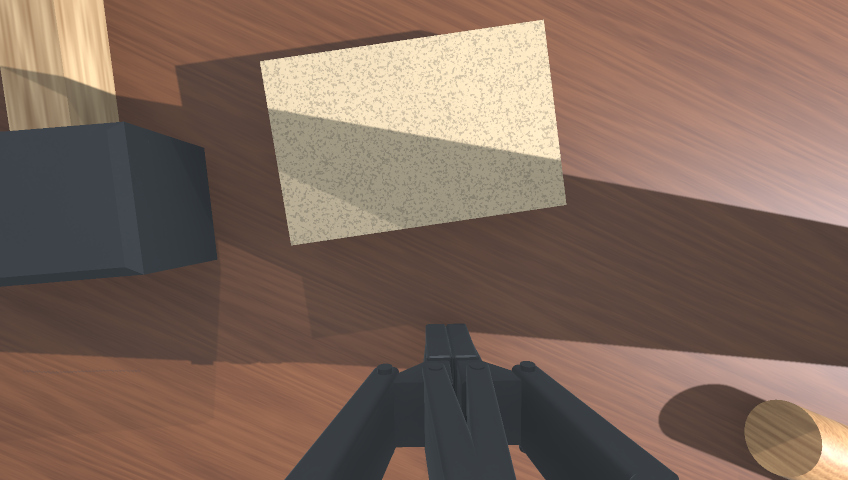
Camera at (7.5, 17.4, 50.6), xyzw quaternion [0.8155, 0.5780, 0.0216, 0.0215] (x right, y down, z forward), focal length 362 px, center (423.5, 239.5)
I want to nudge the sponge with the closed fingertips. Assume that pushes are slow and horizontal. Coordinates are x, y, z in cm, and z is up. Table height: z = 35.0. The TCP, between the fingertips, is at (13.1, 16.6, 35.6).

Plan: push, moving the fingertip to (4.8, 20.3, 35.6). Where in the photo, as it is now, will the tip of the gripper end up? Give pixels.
(465, 133)

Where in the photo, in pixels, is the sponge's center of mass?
(416, 142)

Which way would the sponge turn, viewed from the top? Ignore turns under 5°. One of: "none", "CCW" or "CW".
CCW
